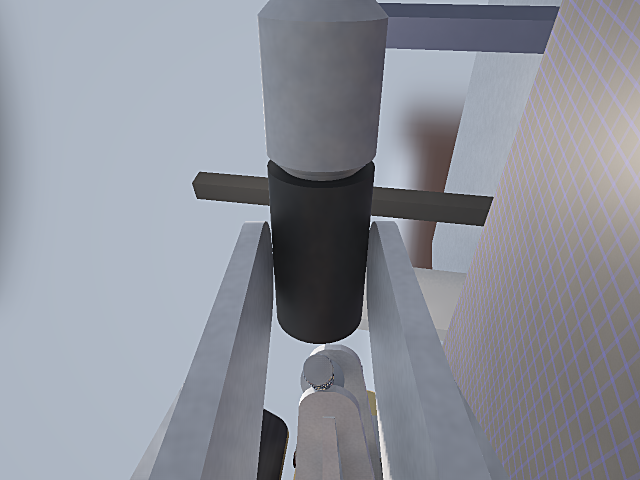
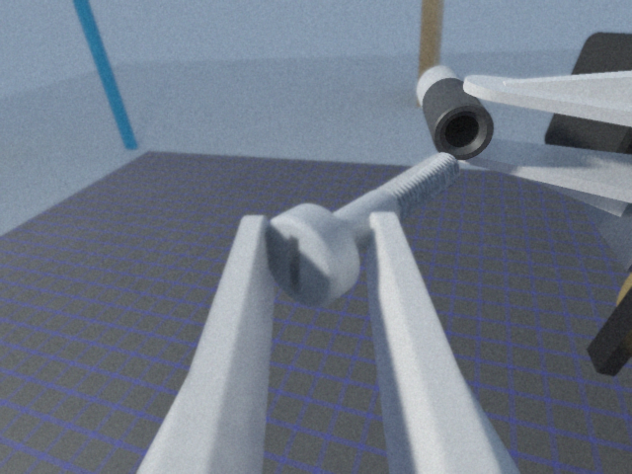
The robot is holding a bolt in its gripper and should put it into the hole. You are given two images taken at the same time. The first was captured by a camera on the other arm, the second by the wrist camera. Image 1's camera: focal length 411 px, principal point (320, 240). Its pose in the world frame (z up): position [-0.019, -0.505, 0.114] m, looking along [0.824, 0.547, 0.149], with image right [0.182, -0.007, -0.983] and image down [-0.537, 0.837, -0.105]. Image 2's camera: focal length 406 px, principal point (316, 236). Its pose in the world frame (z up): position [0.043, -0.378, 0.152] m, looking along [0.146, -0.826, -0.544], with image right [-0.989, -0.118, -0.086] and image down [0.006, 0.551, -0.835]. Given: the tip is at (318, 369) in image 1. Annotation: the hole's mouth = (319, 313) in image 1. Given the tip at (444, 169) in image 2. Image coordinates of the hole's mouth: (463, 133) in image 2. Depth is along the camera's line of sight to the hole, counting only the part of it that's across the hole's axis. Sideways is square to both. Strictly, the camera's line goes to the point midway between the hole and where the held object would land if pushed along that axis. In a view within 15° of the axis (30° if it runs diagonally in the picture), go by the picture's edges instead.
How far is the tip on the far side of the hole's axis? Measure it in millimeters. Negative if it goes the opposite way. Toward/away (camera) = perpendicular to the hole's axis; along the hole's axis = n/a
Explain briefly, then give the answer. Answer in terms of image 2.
Image 2: tip at (444, 169), hole at (463, 133)
Image 1: tip at (318, 369), hole at (319, 313)
Let g be the gap along the axis, d the offset away from image 2's camera, and s the offset to the right in image 2
s ≈ -5.4 mm
In image 2 it looks 3.6 mm out along the axis: 0.38 g + 0.92 d + 0.07 s = 3.6
In image 1 it looks 10.2 mm out along the axis: 0.73 g + 0.41 d + 0.55 s = 10.2
Solving: g = 20.3 mm, d = -4.1 mm
Final answer: -4.1
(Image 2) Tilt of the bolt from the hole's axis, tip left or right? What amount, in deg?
right, 28 deg
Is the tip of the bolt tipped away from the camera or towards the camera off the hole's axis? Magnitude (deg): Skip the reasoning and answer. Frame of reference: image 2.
away, 20 deg
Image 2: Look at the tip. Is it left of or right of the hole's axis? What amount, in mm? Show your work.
Tip at (444, 169), hole at (463, 133)
Gap along the axis ≈ 20.6 mm
Pushed straight in, it lands at (430, 128)
Its miss has a component of 28.1 px left
Scale that way ≈ 5.17 px/mm
Offset = 28.1 / 5.17 = 5.4 mm
Final answer: left, 5.4 mm
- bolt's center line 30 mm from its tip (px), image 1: (322, 380)
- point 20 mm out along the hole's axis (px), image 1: (318, 399)
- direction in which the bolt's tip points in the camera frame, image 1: [-0.03, -0.38, -0.92]
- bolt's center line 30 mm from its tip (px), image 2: (329, 243)
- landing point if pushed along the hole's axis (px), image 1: (318, 283)
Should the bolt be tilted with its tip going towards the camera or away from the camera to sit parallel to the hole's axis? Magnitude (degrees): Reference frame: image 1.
away, 34 deg
